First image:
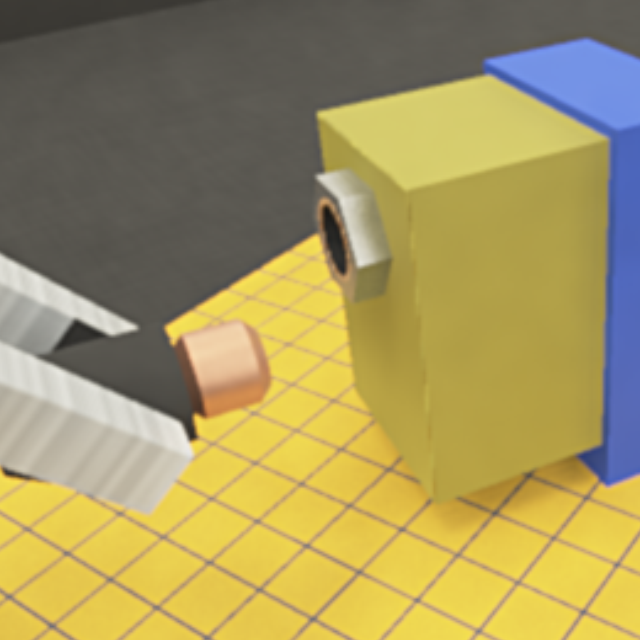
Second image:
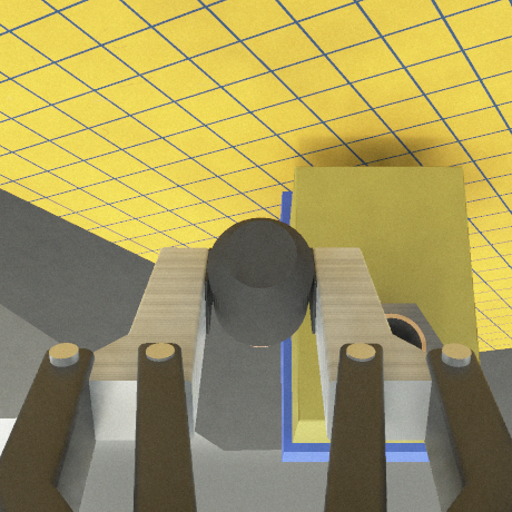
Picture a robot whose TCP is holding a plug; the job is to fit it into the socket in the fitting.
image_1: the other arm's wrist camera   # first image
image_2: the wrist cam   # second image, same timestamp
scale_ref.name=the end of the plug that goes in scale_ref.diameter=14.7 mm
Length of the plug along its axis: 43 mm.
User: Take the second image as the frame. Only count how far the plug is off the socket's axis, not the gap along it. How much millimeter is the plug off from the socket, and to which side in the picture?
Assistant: 34.2 mm to the left
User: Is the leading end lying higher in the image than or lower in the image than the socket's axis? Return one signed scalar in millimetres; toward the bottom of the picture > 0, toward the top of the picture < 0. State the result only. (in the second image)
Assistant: -0.1
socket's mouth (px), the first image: [334, 240]
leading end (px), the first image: [262, 356]
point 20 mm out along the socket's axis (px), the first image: [239, 265]
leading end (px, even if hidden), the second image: [260, 318]
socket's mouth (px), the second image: [392, 346]
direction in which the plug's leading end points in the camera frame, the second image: [-0.01, 0.33, 0.94]
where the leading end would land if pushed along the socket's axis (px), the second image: [260, 345]
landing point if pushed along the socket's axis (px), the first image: [401, 315]
